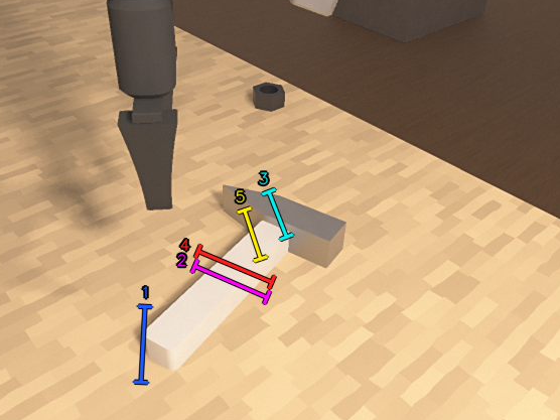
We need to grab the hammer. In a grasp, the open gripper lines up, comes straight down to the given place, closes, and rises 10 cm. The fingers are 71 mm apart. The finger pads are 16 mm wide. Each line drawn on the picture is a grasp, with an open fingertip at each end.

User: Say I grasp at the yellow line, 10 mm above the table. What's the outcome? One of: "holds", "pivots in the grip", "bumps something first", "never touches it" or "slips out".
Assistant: bumps something first
